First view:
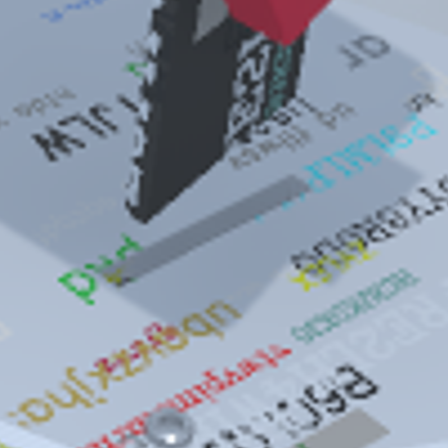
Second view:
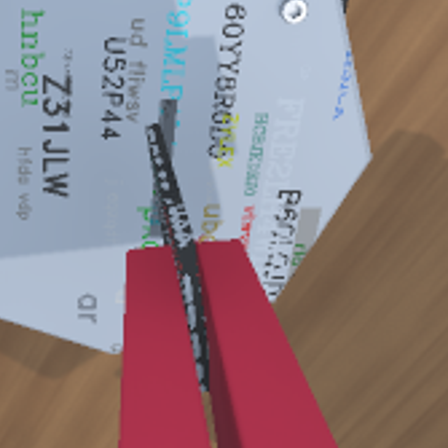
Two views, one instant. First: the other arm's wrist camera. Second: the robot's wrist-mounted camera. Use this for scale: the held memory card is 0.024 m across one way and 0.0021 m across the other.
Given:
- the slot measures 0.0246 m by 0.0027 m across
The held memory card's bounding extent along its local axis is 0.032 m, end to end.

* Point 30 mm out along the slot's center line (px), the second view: (190, 273)
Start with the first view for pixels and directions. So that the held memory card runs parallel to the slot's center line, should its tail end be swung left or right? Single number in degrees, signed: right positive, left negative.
+1
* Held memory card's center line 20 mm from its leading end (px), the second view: (182, 267)
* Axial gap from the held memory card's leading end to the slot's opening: 8 mm
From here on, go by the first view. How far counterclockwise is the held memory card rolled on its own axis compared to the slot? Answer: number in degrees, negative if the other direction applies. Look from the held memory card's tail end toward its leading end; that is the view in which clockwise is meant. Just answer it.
+12
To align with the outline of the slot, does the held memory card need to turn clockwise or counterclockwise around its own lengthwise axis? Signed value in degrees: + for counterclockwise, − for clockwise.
-12
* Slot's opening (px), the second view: (162, 171)
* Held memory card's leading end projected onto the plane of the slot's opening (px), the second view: (157, 171)
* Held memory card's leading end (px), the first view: (212, 155)
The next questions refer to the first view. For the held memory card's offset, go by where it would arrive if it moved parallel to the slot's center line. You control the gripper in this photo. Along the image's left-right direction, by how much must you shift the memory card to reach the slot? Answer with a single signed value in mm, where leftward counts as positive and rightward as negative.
-1 mm
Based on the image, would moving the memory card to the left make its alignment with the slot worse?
Yes
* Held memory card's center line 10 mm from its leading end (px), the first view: (227, 62)
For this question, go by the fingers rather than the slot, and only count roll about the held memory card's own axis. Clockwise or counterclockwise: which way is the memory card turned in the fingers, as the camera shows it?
counterclockwise
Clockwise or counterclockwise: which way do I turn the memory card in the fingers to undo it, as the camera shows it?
clockwise
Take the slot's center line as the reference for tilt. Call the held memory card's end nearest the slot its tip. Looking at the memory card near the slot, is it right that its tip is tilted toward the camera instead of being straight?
No
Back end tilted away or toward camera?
toward
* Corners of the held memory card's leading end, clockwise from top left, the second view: (145, 124), (159, 122), (178, 255), (165, 257)
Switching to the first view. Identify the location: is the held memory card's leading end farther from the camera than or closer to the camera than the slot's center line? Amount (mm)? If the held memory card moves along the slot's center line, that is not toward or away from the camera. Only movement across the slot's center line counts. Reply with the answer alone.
1 mm farther
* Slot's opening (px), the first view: (208, 229)
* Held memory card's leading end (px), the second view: (162, 193)
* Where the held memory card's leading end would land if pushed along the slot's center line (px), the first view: (200, 223)
